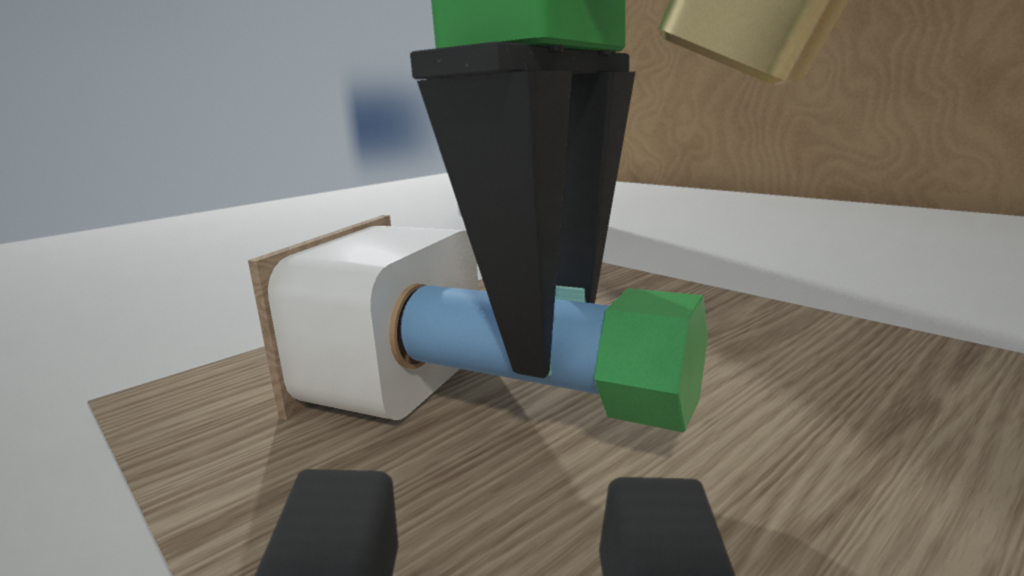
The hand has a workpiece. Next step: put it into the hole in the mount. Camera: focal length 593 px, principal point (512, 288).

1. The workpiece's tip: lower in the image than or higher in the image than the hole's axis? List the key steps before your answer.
Tip at (421, 322), hole at (419, 326)
Gap along the axis ≈ 1.0 mm
Pushed straight in, it lands at (418, 322)
Its miss has a component of 4.1 px toward the top of the picture
Scale that way ≈ 2.77 px/mm
Offset = 4.1 / 2.77 = 1.5 mm
Answer: Higher
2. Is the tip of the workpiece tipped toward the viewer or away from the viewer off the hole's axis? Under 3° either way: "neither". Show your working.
If it were straight, the workpiece would be seen about 58° from end-on
It's seen about 54° from end-on
Its rear end leans 58 - 54 = 4° toward the viewer, so its tip points away from the viewer
Answer: Away
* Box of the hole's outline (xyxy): [396, 288, 438, 364]
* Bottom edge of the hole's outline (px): (413, 364)
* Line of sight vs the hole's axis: 58°
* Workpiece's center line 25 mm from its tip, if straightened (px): (483, 330)
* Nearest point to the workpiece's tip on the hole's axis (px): (421, 326)
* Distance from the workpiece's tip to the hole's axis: 1.6 mm
